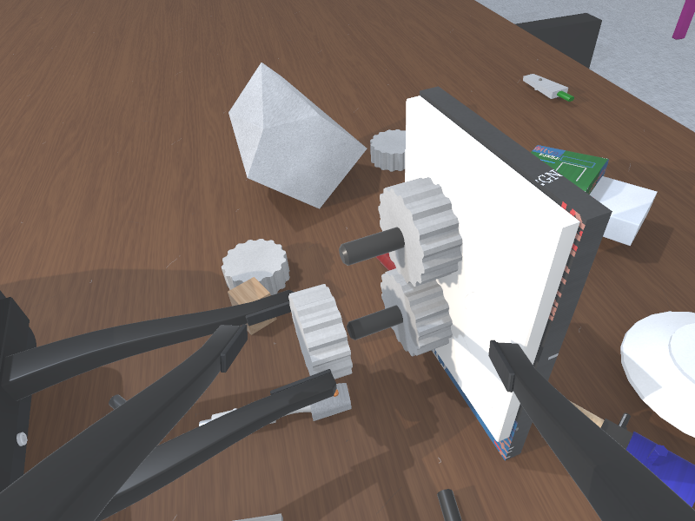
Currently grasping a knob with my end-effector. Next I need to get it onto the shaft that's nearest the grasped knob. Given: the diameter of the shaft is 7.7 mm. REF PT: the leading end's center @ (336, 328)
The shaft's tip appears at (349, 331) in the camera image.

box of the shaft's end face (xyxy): [346, 325, 351, 338]
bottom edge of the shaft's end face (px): (351, 338)
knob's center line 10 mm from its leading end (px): (312, 336)
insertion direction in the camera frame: [0.93, -0.30, 0.23]
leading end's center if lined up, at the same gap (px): (337, 336)
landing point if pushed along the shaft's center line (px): (348, 324)

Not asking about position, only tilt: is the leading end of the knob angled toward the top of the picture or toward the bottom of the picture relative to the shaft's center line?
down

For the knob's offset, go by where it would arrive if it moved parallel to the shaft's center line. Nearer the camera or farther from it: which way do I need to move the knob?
Farther from it.

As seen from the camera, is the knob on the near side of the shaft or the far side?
near
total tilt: 2.6°
